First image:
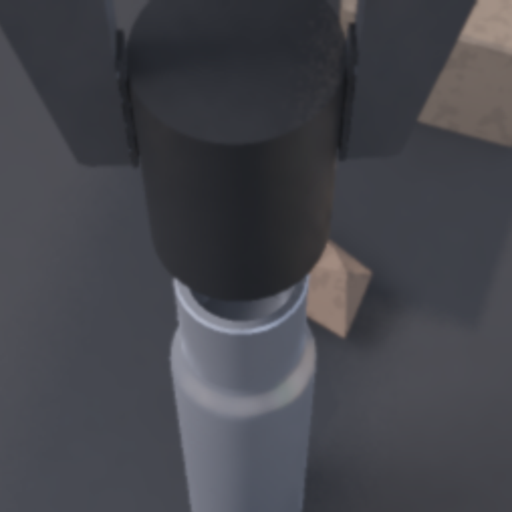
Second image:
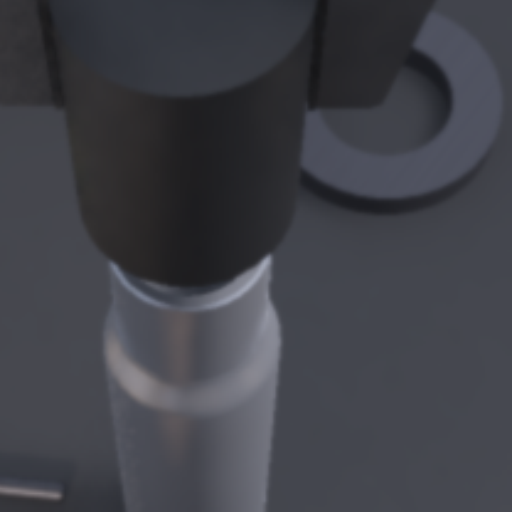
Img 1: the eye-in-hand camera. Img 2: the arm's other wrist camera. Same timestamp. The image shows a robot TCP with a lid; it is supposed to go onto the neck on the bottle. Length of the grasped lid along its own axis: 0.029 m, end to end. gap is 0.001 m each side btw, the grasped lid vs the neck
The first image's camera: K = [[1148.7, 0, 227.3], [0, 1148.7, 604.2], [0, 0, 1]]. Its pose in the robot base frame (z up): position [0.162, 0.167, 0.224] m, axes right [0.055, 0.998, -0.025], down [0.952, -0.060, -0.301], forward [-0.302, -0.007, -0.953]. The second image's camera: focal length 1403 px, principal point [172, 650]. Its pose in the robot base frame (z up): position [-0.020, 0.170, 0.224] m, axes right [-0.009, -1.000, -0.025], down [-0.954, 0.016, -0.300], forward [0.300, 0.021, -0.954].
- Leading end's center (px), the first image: [240, 224]
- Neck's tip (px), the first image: [241, 272]
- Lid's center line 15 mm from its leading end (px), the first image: [238, 145]
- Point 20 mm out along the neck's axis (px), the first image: [239, 176]
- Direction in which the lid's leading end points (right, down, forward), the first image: [0.02, 0.30, 0.95]
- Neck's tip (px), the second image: [189, 236]
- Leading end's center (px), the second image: [187, 192]
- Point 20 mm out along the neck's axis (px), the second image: [186, 118]
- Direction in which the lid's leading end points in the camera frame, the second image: [0.02, 0.30, 0.95]
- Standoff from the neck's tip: 9 mm
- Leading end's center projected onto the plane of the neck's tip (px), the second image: [188, 243]
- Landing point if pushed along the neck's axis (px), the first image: [241, 266]

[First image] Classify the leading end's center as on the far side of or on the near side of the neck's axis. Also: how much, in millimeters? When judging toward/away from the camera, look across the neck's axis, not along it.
1 mm to the far side

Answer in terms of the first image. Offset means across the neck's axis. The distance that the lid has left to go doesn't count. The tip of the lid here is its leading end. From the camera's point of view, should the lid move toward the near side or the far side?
Toward the near side.
